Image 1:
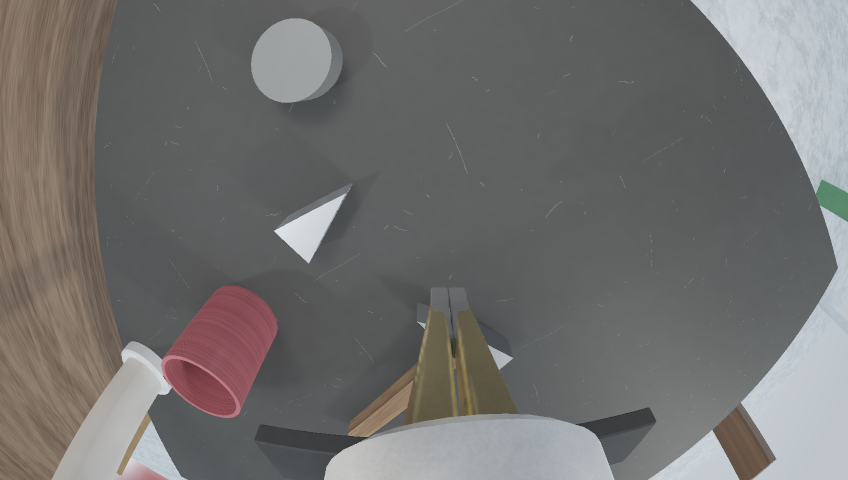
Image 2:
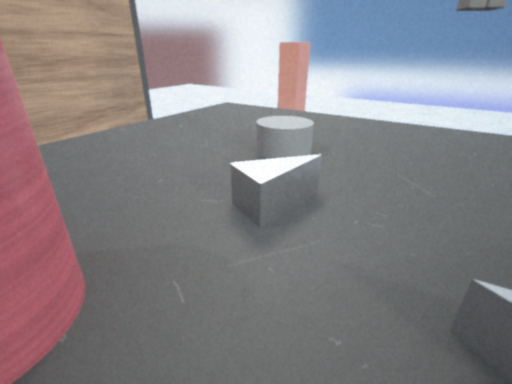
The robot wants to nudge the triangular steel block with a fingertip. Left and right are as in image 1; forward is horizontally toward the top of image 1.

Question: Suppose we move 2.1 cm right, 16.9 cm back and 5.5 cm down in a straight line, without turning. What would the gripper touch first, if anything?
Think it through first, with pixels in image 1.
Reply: Path of the gripper's tip: (447, 297) to (458, 411)
Height above the table: 10.5 cm to 5.0 cm
Nothing is in the way.
Answer: Nothing
